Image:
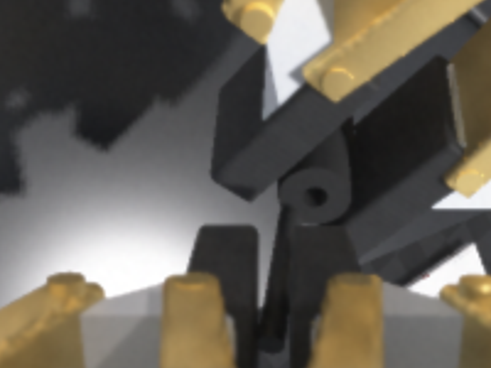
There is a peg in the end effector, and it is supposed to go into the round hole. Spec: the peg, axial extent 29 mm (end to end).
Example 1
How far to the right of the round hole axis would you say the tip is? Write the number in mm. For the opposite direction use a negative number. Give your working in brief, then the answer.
Tip at [291, 215], round hole at [314, 197]
Gap along the axis ≈ 1.0 mm
Pushed straight in, it lands at [291, 211]
Its miss has a component of 23.9 px left
Scale that way ≈ 5.69 px/mm
Offset = 23.9 / 5.69 = 4.2 mm
So: -4.2

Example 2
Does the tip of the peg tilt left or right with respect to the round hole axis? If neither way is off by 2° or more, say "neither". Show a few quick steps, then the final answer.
Tip at [291, 215]
20 mm back along its center line: [277, 299]
If it were straight, that would be at [292, 300]
The difference has a component of 15.1 px left
At about 6.2 px/mm, that's 15.1 / 6.2 = 2.4 mm
Its back end leans asin(2.4 / 20) = 7° that way, so its tip points right
So: Right

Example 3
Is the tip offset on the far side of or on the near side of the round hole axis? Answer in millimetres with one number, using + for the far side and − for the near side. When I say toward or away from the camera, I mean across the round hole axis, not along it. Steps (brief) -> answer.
Tip at [291, 215], round hole at [314, 197]
Gap along the axis ≈ 1.0 mm
Pushed straight in, it lands at [291, 211]
Its miss has a component of 13.6 px to the far side
Scale that way ≈ 4.3 px/mm
Offset = 13.6 / 4.3 = 3.2 mm
So: +3.2
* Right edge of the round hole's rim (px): [328, 196]
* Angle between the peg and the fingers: 28°
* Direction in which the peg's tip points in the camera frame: [0.10, -0.77, 0.63]
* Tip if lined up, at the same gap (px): [315, 201]
